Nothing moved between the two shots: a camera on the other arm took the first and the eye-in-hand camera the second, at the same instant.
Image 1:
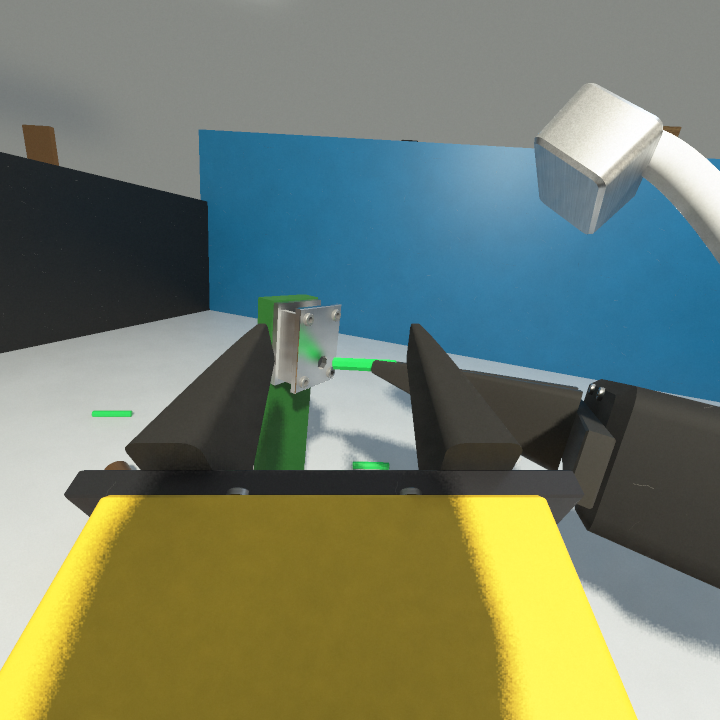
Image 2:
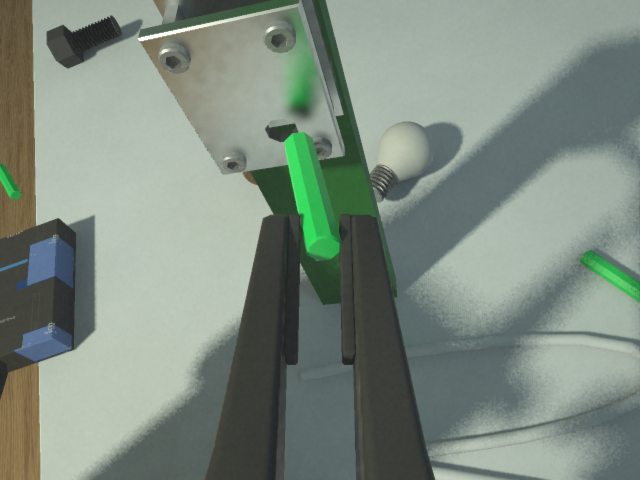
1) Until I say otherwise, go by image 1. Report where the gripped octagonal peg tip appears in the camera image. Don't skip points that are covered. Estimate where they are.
(334, 363)
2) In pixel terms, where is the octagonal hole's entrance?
(322, 362)
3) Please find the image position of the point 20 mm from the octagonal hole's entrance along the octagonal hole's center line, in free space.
(351, 372)
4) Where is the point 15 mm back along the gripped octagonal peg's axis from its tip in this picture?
(359, 364)
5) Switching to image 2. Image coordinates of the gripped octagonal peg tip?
(298, 143)
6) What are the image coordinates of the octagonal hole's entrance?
(281, 130)
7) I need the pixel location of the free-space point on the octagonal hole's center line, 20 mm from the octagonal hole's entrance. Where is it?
(278, 197)
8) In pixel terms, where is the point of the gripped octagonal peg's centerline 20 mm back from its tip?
(311, 197)
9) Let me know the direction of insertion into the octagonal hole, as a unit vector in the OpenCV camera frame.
[0.00, -0.85, 0.53]
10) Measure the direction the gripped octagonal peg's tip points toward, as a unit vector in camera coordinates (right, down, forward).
[-0.17, -0.69, 0.70]
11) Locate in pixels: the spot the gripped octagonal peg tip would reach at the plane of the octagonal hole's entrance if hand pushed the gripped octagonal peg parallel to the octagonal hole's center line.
(299, 127)
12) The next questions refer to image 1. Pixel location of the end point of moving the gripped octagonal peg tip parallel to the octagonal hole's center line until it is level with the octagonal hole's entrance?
(327, 361)
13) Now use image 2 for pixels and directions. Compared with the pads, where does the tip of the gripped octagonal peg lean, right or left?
left
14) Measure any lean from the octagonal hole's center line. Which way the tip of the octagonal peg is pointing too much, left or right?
It points too much to the left.
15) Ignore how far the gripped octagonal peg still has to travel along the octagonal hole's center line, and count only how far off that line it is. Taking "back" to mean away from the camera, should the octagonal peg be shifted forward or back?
back
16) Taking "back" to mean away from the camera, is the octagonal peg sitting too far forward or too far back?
too far forward
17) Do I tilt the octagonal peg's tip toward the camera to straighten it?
Yes.
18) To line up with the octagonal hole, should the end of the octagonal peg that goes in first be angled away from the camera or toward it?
toward
